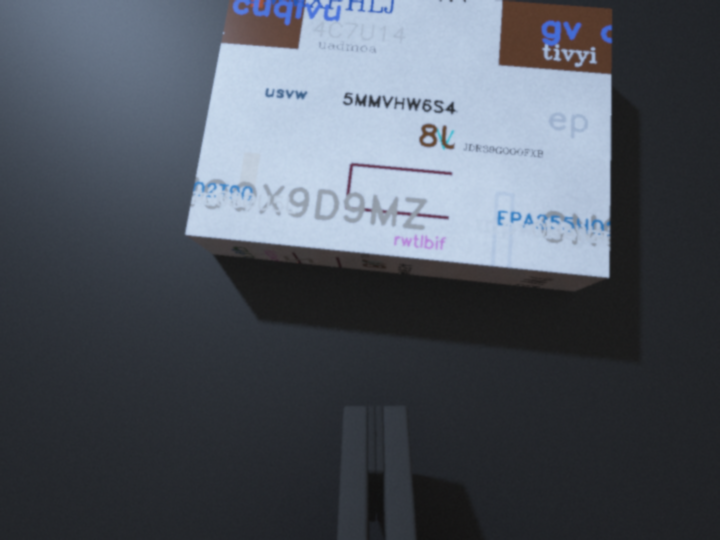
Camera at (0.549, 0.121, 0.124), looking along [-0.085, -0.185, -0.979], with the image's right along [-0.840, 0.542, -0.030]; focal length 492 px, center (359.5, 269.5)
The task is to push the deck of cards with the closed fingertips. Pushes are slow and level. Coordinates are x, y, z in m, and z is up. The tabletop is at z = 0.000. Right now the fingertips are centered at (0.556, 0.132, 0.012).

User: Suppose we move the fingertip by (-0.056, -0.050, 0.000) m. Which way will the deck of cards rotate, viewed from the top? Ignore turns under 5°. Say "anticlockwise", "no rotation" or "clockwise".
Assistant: anticlockwise
